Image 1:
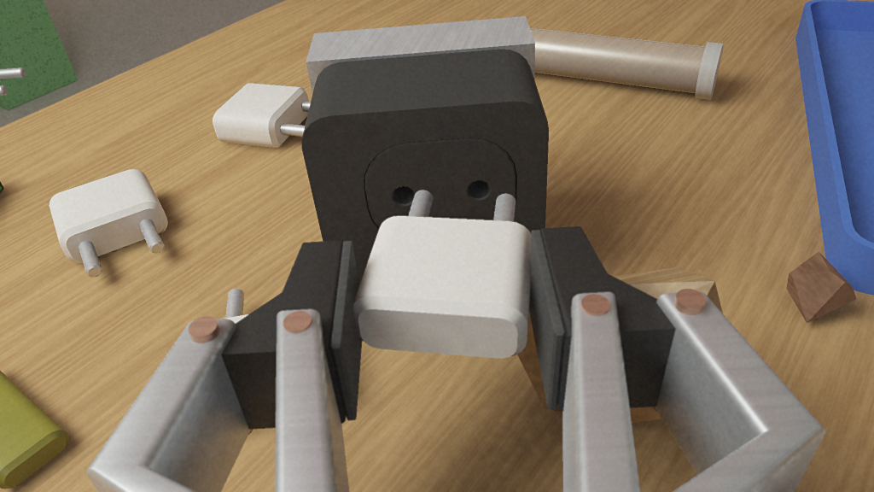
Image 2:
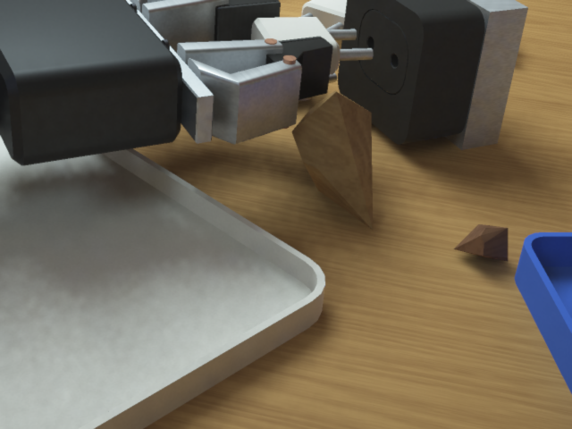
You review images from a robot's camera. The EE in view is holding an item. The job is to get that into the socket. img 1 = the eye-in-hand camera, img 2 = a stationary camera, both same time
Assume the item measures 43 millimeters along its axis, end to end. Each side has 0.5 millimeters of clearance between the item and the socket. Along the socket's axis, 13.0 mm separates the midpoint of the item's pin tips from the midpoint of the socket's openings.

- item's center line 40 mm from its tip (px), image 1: (439, 322)
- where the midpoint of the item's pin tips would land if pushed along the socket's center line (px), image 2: (391, 40)
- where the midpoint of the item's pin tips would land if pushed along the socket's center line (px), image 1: (461, 167)
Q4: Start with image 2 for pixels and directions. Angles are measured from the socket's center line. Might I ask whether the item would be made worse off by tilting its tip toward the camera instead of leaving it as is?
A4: Yes
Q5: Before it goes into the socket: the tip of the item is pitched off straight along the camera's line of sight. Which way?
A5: Toward the lens
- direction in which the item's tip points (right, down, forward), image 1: [0.15, -0.63, 0.77]
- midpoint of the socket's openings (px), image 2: (382, 51)
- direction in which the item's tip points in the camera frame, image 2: [0.96, -0.08, 0.28]
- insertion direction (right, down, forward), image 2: [0.89, -0.18, 0.41]
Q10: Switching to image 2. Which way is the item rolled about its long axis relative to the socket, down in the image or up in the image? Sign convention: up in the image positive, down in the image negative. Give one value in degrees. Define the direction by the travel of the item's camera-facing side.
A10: -1
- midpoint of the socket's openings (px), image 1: (441, 193)
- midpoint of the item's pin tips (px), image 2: (363, 44)
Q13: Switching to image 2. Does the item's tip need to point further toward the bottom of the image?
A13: No
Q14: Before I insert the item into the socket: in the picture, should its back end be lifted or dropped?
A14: Dropped
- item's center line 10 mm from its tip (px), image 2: (340, 44)
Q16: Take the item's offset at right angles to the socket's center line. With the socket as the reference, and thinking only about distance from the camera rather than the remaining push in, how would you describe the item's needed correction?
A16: Further from the camera
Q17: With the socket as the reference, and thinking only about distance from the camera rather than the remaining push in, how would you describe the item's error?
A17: Closer to the camera than the target
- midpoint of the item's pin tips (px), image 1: (464, 198)
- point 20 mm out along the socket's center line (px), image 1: (444, 243)
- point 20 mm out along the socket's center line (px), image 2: (340, 57)
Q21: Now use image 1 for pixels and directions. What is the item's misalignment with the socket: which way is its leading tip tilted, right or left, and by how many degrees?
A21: Right, 10 degrees
